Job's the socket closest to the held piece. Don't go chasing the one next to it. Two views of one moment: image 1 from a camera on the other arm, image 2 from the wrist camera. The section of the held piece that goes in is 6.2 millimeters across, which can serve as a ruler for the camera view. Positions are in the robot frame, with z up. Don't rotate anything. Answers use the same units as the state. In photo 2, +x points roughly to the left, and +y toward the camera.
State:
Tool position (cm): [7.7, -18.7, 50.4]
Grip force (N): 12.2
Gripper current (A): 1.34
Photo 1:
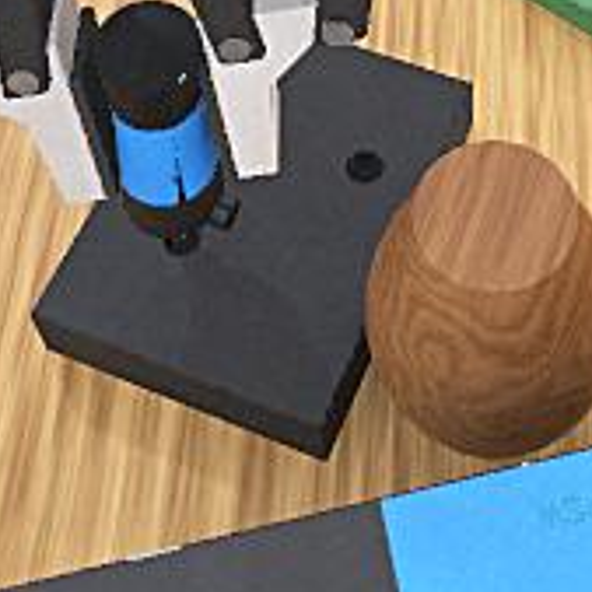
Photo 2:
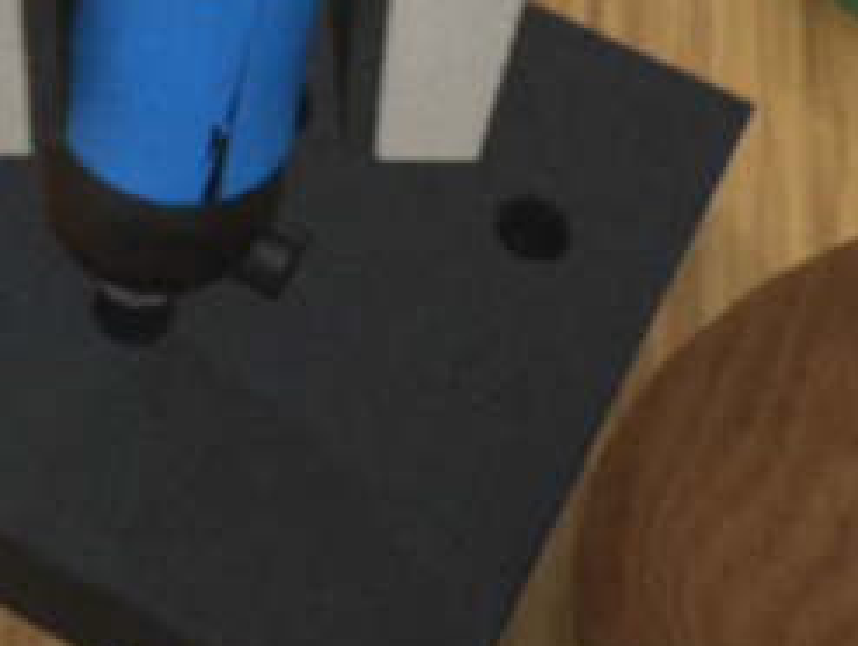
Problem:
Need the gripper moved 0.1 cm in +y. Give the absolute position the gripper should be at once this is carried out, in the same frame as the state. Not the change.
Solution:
[7.7, -18.6, 50.4]
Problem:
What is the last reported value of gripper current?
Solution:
1.34 A
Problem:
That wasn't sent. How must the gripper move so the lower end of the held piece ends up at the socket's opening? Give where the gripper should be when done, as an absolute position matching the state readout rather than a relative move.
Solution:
[7.7, -18.7, 49.9]
